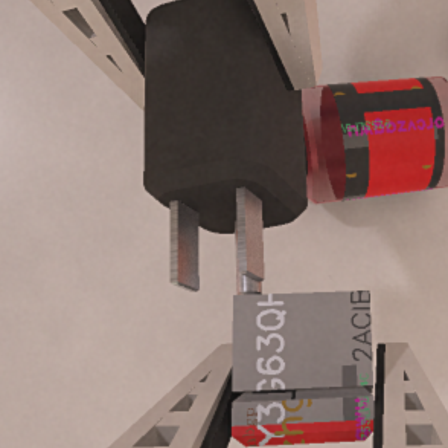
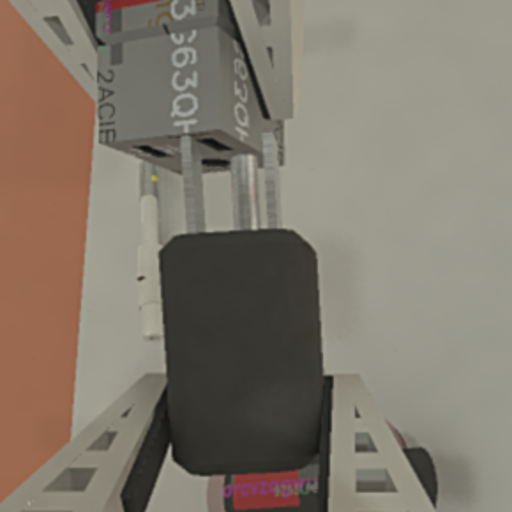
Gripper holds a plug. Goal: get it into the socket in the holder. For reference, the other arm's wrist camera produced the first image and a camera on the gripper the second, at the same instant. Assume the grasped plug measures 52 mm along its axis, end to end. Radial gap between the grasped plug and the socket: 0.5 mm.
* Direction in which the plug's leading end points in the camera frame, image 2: [-0.05, -1.00, -0.04]
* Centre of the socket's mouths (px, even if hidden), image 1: (309, 307)
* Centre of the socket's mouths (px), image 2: (198, 155)
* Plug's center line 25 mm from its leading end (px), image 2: (245, 297)
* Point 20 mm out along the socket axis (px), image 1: (307, 210)

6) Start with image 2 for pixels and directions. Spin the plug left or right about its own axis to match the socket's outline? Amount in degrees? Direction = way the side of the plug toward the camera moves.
16.6° left

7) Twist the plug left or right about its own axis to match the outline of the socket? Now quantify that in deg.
16.6° left
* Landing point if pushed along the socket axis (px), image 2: (236, 135)
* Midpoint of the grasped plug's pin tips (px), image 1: (233, 289)

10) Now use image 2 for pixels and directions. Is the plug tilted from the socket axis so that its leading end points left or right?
Left

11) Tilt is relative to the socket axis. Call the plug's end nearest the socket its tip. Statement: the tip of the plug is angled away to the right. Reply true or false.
false
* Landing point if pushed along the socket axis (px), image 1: (233, 300)
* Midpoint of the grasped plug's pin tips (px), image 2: (236, 146)

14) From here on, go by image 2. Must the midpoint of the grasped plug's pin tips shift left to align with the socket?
Yes

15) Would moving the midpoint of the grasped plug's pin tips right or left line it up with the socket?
Left
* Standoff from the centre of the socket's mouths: 1.9 mm
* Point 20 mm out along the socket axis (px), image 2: (200, 263)
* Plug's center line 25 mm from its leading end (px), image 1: (230, 161)

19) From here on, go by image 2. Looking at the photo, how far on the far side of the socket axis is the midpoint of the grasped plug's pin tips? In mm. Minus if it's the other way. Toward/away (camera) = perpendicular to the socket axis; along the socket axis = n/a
-14.0

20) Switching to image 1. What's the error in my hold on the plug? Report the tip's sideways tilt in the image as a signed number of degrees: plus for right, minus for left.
1.9°
